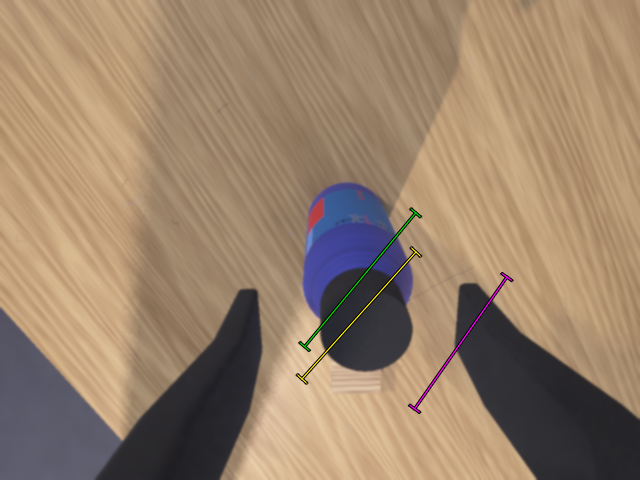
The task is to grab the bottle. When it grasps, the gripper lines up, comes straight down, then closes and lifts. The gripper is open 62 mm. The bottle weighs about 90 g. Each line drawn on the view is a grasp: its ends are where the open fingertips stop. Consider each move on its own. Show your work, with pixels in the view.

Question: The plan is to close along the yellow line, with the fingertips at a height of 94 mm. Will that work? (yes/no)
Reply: Open fingertips: (302, 378) and (415, 252)
Way in: clear.
The fingers overlap it by 19 mm from their tips.
Width at the pads: 29 mm
Once gripped, the pads press on it head-on.
Weight: about 90 g
Center of mass: (352, 255), 3 mm horizontally from the middle of where it's gripped
The pads can hold that.
Answer: yes

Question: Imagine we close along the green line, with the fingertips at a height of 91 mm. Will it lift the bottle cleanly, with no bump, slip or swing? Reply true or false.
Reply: Open fingertips: (304, 346) and (415, 212)
Way in: clear.
The fingers overlap it by 23 mm from their tips.
Width at the pads: 30 mm
Once gripped, the pads press on it about 15° from head-on.
Weight: about 90 g
Center of mass: (352, 255), 4 mm horizontally from the middle of where it's gripped
The pads can hold that.
Answer: true
